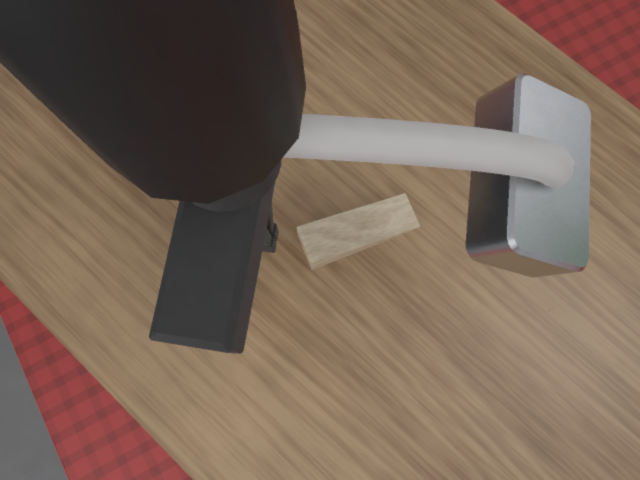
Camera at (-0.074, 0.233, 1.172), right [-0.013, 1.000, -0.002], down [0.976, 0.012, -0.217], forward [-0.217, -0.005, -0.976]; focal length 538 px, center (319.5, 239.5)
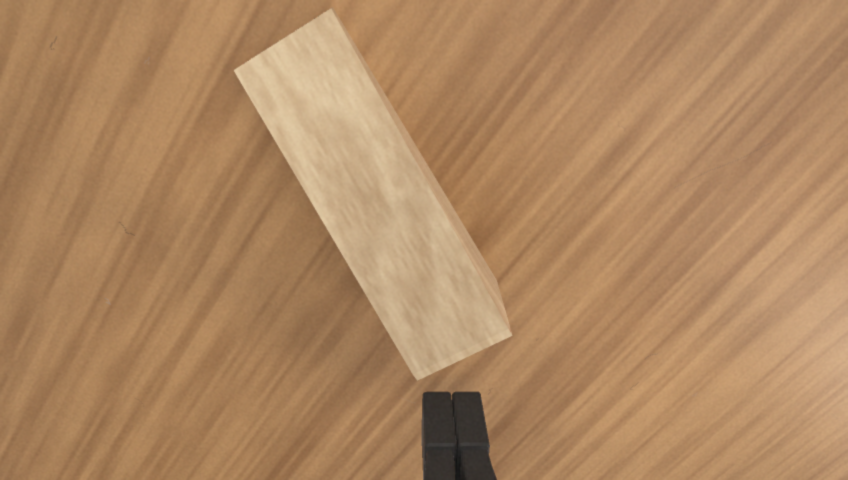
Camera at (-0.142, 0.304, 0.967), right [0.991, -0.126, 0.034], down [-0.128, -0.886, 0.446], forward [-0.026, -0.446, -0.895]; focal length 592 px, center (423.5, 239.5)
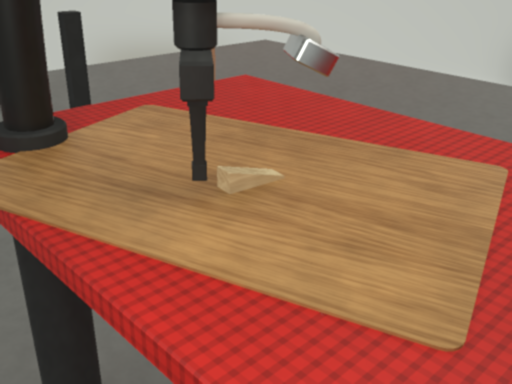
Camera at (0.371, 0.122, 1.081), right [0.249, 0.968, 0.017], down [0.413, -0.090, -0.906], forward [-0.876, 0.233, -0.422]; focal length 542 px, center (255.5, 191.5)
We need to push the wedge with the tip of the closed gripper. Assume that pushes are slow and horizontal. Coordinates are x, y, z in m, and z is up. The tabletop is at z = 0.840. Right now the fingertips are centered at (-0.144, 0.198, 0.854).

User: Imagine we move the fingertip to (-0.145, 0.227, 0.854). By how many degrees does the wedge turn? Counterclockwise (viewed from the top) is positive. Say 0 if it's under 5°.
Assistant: 0

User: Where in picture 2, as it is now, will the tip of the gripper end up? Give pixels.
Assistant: (433, 316)

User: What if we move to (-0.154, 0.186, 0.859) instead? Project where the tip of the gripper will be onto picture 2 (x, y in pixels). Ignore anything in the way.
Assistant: (417, 468)

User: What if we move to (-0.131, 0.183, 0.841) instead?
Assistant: (500, 413)
